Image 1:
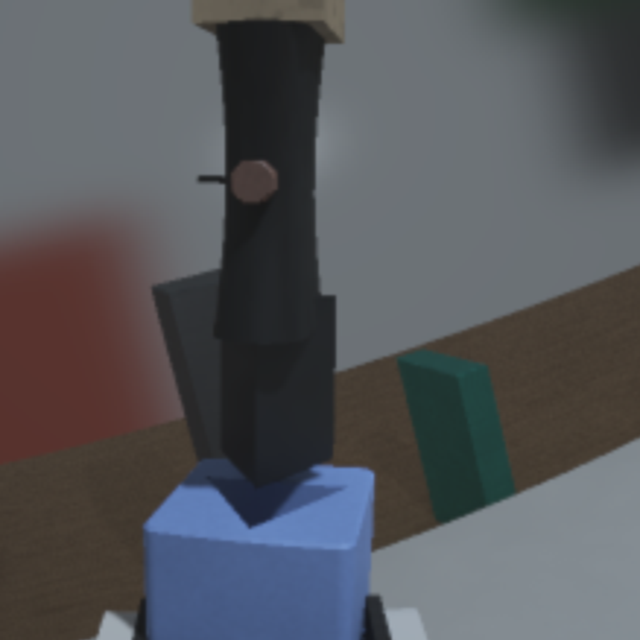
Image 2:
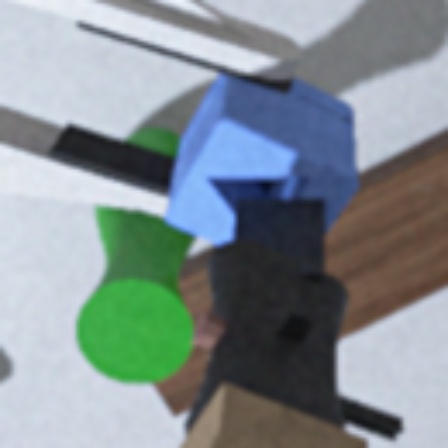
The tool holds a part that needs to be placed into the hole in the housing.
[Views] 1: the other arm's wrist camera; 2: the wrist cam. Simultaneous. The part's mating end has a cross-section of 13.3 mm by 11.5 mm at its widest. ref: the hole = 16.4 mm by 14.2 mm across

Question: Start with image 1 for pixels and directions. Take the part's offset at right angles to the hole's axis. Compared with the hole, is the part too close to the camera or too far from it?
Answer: Too far

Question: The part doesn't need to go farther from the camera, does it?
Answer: No, it doesn't.

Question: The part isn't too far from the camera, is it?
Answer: Yes, it is.
